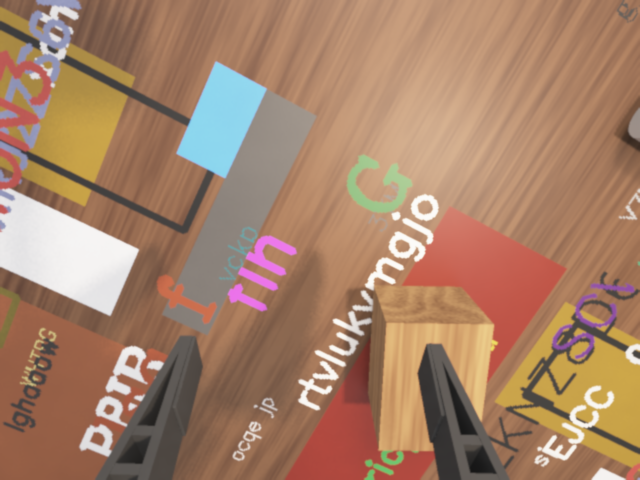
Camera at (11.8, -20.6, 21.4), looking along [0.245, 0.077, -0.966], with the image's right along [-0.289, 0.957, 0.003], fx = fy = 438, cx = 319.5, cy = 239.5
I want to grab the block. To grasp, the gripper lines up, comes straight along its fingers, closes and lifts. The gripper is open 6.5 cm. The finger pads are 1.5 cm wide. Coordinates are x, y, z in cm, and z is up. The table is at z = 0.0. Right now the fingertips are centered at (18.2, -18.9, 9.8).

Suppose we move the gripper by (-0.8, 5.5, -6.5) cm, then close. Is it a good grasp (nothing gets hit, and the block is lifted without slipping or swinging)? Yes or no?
Yes

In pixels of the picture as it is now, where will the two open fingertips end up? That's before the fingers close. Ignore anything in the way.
(364, 293) and (511, 298)

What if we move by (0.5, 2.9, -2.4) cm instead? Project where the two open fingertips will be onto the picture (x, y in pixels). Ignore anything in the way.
(295, 351) and (478, 357)

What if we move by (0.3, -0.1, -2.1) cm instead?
(212, 328) and (402, 334)

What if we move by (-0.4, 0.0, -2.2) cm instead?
(219, 308) and (410, 314)

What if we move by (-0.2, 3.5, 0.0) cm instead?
(317, 376) and (534, 382)

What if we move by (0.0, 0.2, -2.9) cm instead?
(227, 313) and (409, 318)

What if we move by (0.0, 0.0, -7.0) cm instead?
(240, 273) and (386, 277)

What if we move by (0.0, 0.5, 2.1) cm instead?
(198, 398) and (459, 406)
